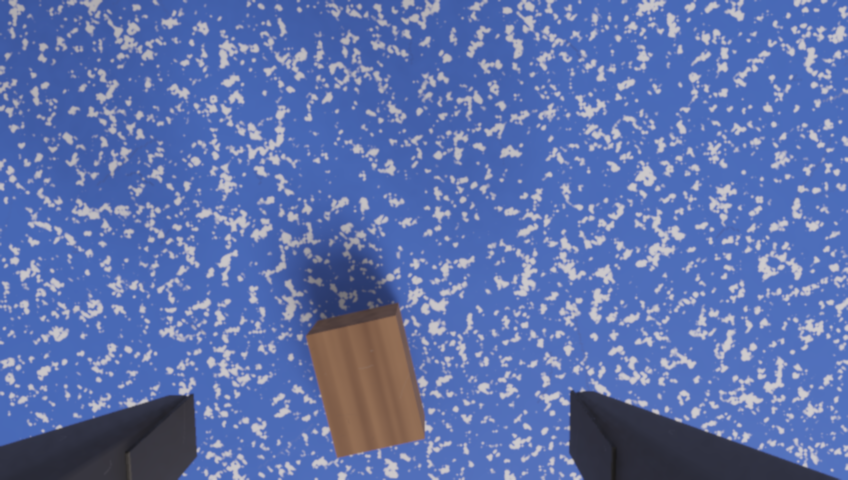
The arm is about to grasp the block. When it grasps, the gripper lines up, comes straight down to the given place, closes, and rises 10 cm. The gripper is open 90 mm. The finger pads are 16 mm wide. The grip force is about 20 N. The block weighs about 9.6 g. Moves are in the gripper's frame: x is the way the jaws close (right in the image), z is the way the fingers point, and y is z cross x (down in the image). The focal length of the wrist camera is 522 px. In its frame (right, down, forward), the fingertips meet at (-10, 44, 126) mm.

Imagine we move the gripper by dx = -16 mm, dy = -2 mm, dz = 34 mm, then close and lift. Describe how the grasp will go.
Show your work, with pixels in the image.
Open fingertips: (190, 367) and (484, 365)
Their height above the table: 4 mm
Way in: clear.
The fingers overlap it by 13 mm from their tips.
Width at the pads: 27 mm
Once gripped, the pads press on it head-on.
Weight: about 9.6 g
Center of mass: (368, 377), 2 mm horizontally from the middle of where it's gripped
The pads can hold that.
Answer: It's held firmly, and lifts cleanly.

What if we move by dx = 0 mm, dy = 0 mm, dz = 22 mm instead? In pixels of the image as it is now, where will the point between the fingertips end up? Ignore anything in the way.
(388, 388)

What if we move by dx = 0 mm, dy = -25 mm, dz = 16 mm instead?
(385, 307)

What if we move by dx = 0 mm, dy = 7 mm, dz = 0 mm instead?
(383, 452)

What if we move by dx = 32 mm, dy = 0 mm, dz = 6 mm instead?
(510, 411)

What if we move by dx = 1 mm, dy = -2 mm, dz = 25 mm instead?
(391, 377)
